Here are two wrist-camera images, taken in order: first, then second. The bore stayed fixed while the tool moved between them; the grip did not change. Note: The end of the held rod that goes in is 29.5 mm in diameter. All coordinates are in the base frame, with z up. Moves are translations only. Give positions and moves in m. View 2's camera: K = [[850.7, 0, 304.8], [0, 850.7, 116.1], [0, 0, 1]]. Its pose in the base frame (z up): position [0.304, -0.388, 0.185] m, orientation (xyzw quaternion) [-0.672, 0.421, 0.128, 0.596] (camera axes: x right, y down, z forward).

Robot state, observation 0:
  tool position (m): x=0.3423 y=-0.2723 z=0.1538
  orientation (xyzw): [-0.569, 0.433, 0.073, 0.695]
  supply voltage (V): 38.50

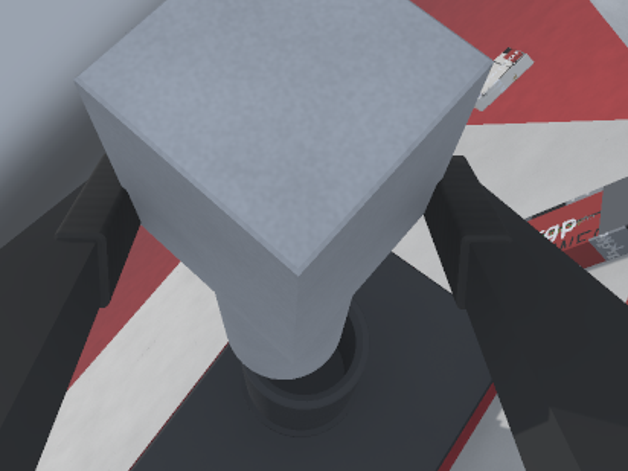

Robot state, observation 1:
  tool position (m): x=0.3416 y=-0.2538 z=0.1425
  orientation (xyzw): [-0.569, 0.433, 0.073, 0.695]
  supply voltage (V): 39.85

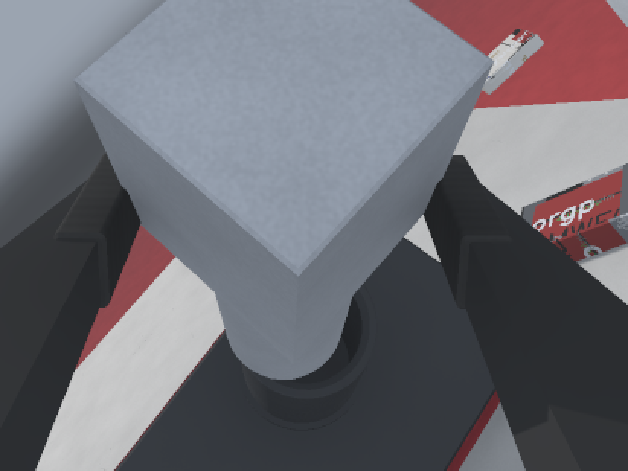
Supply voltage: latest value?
39.85 V
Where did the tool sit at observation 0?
x=0.3423 y=-0.2723 z=0.1538
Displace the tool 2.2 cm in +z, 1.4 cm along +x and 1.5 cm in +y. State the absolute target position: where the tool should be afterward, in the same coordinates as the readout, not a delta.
x=0.3556 y=-0.2388 z=0.1645
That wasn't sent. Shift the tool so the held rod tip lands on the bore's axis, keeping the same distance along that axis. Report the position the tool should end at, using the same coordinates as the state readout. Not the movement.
x=0.3482 y=-0.2549 z=0.1402
